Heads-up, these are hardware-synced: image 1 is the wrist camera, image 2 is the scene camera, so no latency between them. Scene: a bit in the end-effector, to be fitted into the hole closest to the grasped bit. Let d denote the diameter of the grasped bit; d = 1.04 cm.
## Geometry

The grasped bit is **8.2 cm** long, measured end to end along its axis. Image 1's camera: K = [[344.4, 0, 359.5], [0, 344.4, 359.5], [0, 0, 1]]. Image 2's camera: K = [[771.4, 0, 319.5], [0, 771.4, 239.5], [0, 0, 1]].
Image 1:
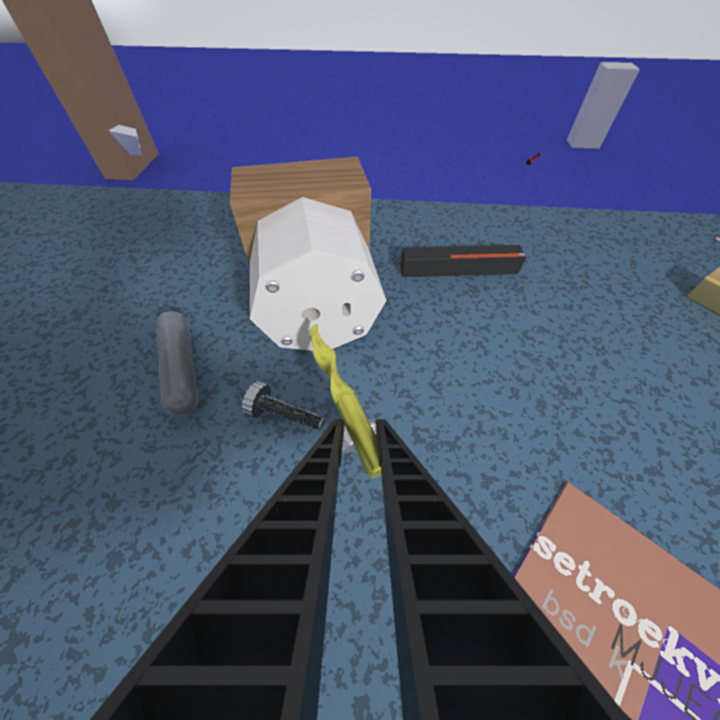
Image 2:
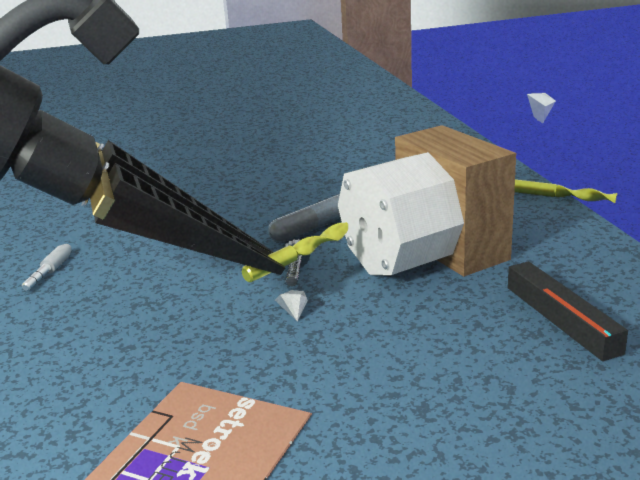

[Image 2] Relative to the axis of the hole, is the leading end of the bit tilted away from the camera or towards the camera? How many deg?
away, 11 degrees

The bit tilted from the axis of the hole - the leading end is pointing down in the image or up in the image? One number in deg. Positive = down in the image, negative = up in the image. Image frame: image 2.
-7

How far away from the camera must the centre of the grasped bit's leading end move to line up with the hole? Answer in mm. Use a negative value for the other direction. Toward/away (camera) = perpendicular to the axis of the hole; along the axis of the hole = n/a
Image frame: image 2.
0.8

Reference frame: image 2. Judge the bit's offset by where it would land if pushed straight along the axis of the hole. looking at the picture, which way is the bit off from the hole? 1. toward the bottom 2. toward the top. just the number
2

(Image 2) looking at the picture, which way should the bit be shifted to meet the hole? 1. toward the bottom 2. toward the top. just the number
1
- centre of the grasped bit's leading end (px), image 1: (313, 330)
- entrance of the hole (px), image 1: (310, 314)
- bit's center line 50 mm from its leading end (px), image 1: (349, 408)
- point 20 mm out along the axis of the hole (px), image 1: (315, 341)
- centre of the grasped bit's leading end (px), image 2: (345, 228)
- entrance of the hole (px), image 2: (363, 224)
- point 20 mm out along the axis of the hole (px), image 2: (337, 232)
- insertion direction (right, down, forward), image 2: [0.87, -0.26, 0.42]
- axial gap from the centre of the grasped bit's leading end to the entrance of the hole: 13.5 mm
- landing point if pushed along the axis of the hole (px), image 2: (363, 222)
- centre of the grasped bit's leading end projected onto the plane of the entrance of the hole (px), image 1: (310, 312)

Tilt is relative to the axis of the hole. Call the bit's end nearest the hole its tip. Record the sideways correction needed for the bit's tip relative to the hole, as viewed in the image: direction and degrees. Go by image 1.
Right, 13°

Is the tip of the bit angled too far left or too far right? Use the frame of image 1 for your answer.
Too far left
